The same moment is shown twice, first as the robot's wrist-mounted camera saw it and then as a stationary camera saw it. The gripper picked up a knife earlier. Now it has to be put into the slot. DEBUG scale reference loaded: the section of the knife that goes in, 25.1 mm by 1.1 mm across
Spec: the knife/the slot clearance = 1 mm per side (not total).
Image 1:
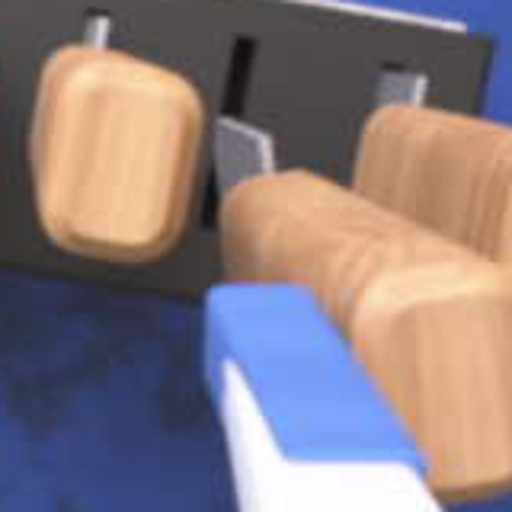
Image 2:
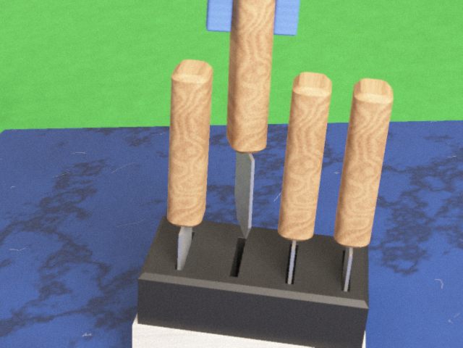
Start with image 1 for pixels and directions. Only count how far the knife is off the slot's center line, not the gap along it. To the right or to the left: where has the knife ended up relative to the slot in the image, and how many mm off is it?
To the left, 1 mm

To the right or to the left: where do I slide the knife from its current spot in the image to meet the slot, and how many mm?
To the right, 1 mm

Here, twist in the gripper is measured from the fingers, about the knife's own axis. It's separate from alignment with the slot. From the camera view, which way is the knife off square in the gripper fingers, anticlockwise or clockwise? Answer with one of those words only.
anticlockwise

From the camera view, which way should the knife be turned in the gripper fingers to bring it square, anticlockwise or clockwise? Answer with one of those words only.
clockwise

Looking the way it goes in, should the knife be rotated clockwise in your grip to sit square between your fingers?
Yes

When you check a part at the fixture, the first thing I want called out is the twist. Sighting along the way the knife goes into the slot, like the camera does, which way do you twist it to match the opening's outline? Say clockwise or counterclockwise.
clockwise

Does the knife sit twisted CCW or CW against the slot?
It sits twisted 19° CCW.

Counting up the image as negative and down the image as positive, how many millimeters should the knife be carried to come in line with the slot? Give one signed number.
-9 mm
